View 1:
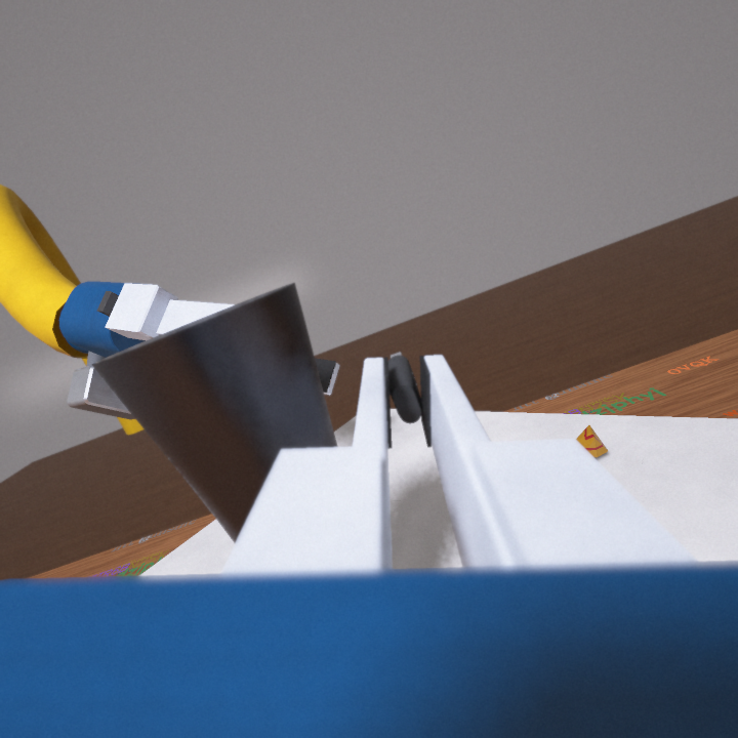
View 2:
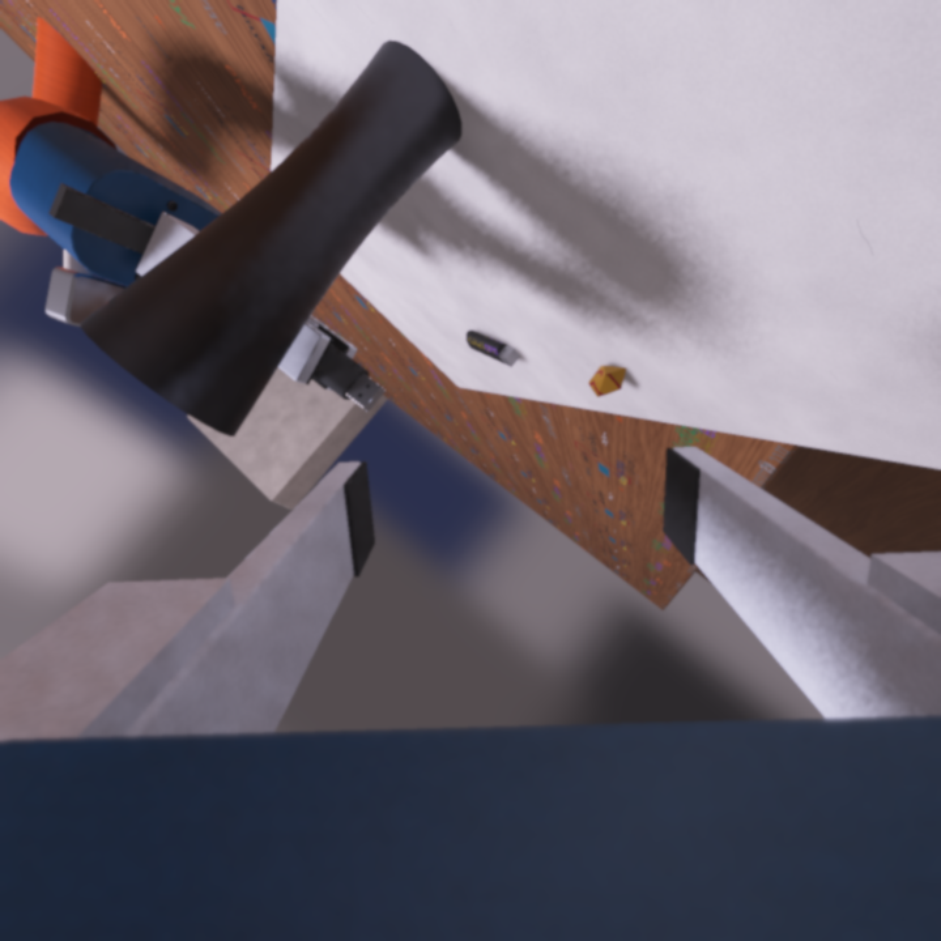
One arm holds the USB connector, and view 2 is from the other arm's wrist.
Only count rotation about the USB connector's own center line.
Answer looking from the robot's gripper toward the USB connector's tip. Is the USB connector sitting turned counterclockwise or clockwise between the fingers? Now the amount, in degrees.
18° counterclockwise
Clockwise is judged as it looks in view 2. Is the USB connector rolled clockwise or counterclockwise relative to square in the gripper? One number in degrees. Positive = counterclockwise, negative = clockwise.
-18
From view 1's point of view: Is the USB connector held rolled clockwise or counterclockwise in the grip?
Counterclockwise
